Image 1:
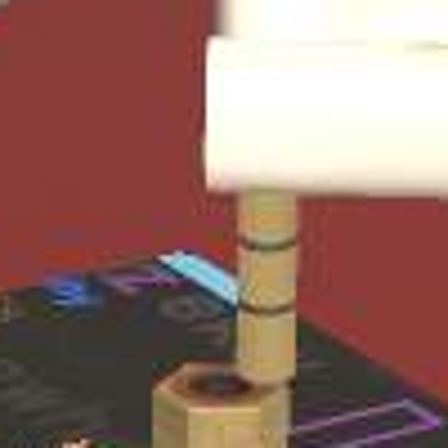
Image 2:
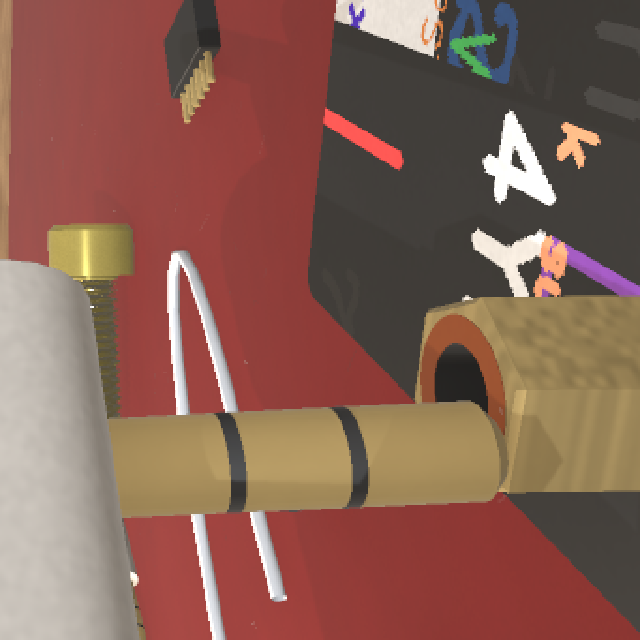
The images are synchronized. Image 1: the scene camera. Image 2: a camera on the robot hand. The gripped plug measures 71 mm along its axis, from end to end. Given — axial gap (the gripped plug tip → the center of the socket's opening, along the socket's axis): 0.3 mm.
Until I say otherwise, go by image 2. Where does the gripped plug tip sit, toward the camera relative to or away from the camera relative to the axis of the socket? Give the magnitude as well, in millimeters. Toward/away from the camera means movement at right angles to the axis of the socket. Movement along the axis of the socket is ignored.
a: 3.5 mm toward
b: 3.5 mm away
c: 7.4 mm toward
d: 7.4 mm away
a

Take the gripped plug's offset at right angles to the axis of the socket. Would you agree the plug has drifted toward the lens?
Yes

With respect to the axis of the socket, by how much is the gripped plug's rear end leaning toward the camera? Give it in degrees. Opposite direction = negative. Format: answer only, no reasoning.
-4

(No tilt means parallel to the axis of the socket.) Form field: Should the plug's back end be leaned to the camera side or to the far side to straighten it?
The back end should be leaned 4° to the camera side.

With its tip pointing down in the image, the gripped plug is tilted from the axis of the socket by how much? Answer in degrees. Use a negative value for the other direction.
-2
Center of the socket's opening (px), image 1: x=220, y=385
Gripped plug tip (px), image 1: x=265, y=378
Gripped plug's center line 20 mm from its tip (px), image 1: x=267, y=209
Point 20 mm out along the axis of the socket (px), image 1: x=221, y=210
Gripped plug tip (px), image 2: x=490, y=450
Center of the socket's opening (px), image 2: x=460, y=394
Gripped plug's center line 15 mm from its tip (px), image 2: x=256, y=460
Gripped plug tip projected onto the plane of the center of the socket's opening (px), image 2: x=495, y=449
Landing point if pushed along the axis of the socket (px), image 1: x=265, y=380

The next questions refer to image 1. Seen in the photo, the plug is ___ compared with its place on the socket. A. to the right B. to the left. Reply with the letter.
A
